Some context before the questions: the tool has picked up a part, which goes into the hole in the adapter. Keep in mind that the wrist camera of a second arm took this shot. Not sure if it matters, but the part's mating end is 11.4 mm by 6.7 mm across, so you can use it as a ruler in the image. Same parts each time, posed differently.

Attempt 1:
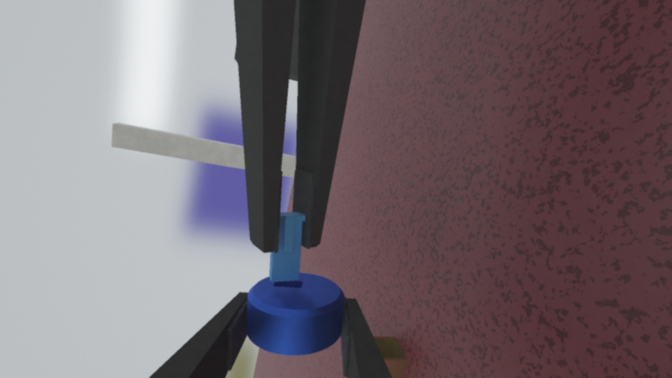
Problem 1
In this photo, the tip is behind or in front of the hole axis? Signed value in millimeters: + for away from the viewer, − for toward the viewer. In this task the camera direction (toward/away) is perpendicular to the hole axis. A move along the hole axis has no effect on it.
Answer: -4.4

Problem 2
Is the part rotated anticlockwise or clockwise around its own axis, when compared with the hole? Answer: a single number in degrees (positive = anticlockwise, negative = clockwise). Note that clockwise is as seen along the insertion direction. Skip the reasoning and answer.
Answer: 18.9

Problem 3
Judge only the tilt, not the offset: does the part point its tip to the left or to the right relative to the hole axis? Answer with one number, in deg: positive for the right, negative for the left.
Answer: 0.1

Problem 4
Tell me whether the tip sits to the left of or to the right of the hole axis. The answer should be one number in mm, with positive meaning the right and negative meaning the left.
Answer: -1.9

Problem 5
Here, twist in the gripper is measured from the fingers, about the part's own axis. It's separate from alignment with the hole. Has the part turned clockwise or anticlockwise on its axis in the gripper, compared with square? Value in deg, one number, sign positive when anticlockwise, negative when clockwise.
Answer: -14.8

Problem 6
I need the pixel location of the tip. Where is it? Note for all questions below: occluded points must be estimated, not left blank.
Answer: (284, 278)

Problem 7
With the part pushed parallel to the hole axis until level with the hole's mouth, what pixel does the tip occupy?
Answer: (283, 288)

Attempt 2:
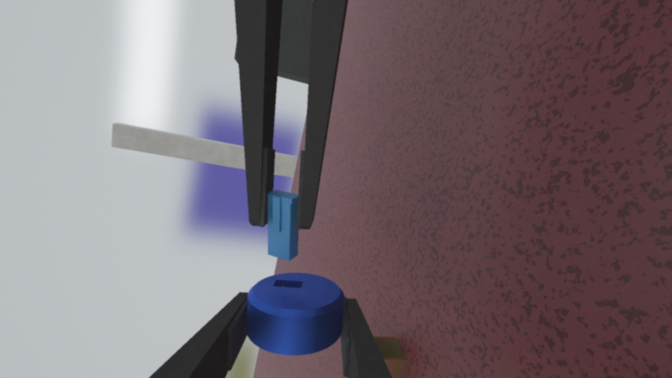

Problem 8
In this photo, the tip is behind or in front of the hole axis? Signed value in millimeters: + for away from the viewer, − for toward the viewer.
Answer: 0.5

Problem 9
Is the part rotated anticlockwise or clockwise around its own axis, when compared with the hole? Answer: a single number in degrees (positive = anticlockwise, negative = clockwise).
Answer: -26.7

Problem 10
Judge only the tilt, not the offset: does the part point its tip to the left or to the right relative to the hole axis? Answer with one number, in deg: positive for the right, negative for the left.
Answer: 2.0

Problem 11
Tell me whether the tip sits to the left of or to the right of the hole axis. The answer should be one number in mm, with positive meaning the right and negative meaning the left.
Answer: -3.0

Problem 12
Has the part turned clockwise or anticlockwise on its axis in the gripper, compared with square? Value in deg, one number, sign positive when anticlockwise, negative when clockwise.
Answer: -26.7

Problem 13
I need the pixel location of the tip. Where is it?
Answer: (282, 255)

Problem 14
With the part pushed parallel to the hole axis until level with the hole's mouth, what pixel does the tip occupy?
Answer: (281, 283)

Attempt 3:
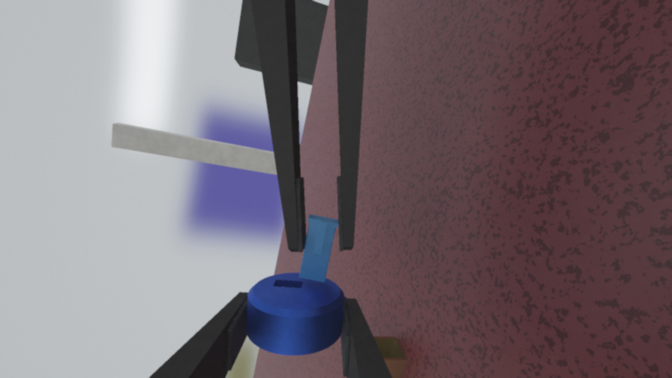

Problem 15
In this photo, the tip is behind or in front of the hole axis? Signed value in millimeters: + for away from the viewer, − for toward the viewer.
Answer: 2.9

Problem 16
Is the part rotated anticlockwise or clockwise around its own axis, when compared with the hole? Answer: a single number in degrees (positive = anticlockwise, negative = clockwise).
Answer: -1.1

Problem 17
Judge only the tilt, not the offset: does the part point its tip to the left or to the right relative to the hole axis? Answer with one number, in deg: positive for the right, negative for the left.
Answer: -6.8

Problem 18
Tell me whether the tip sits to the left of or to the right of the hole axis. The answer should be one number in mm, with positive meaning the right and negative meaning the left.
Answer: 10.2

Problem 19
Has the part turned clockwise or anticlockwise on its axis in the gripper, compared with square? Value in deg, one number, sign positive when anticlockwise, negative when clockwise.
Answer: -0.6

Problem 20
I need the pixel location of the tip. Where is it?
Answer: (312, 277)

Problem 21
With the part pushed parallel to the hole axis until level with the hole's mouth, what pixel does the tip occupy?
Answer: (312, 281)

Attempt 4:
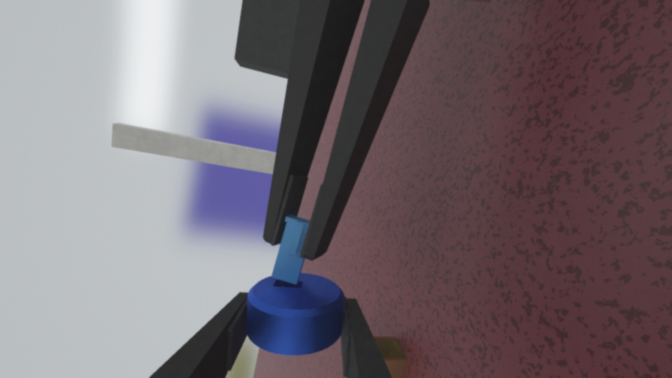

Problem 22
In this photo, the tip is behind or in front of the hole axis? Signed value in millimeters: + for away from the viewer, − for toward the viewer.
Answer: 2.4

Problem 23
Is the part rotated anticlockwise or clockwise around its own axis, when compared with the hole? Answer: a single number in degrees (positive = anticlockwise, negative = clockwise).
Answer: -3.4

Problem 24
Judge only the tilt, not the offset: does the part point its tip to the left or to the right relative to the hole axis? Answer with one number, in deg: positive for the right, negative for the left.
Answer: -12.5

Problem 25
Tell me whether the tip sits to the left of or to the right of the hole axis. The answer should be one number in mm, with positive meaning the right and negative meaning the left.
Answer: -1.5

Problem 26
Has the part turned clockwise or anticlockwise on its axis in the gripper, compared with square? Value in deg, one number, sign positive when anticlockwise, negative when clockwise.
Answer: 16.4

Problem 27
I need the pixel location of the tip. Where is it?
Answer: (285, 278)

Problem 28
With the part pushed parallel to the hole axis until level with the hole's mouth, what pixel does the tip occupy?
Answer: (284, 281)

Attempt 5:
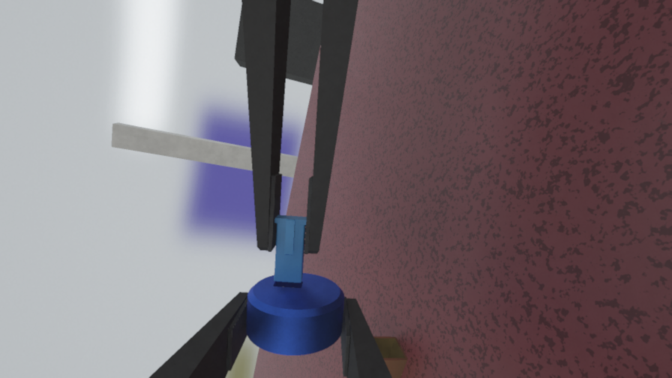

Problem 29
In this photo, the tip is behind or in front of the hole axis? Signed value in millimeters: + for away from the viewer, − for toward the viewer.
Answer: 0.0

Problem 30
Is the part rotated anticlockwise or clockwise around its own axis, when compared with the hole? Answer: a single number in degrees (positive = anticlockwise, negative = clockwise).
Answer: 0.0

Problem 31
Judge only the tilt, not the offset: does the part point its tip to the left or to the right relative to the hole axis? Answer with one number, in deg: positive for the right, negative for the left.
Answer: 0.0

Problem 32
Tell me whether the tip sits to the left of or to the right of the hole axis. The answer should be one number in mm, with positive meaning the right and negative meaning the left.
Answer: 0.0

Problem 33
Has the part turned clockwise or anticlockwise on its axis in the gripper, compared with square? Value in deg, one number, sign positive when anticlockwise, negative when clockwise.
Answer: 0.0

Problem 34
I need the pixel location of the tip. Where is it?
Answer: (288, 279)

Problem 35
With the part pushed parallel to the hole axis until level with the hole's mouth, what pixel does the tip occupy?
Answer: (288, 283)

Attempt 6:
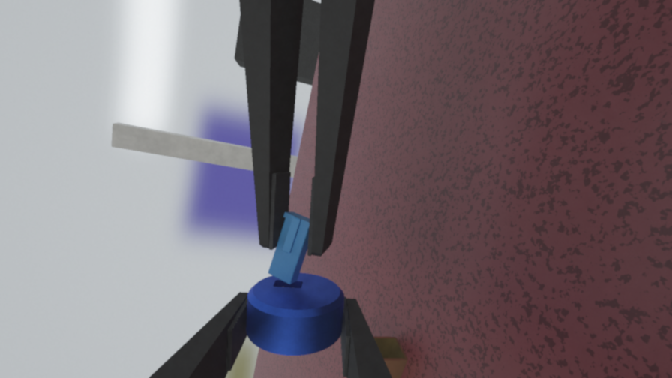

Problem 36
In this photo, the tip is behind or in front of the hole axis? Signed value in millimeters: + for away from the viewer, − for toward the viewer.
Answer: -0.8

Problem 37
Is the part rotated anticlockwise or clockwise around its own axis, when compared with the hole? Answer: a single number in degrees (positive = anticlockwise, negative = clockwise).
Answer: -21.9

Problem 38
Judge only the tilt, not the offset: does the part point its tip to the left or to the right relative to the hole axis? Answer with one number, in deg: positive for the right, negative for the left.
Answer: -14.4

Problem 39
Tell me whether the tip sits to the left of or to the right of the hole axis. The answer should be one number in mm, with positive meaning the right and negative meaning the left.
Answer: -2.6

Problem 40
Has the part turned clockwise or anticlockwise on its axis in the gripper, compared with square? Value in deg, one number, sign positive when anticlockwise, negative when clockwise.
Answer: -7.1

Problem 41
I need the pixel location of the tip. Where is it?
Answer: (282, 276)

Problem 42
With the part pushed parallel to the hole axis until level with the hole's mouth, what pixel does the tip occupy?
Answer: (282, 284)

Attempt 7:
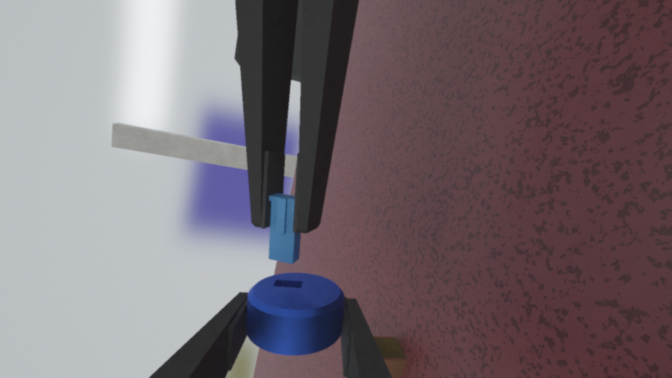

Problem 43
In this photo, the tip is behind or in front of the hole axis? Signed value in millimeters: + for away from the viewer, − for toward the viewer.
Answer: -0.9

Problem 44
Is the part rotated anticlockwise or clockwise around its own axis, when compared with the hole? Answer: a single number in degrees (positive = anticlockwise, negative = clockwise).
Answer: -18.0

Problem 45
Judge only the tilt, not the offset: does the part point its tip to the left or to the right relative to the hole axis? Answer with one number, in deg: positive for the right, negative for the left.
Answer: -0.1

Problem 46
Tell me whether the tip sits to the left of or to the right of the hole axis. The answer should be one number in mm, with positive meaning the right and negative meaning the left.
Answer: -2.4

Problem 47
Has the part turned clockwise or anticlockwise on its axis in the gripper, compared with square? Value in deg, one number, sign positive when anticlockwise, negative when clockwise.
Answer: -1.2

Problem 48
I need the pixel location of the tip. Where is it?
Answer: (284, 259)

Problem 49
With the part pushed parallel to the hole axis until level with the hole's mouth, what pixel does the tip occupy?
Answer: (282, 284)

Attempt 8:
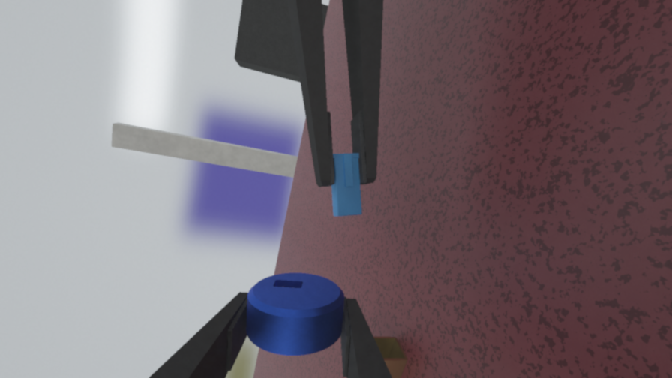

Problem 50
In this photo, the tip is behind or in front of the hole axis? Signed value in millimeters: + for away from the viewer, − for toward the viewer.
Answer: 5.4

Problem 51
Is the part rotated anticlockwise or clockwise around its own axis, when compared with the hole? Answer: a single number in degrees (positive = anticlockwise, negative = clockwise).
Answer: 17.7

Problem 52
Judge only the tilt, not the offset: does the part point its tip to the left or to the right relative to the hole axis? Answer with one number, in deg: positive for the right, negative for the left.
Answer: 7.3

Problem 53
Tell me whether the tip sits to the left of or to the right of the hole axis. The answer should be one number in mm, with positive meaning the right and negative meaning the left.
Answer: 23.6

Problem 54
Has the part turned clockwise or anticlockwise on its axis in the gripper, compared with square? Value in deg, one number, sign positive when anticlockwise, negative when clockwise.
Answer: 7.8

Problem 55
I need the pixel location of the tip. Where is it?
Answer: (347, 215)

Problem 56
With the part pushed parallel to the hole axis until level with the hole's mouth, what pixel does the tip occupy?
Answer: (342, 281)
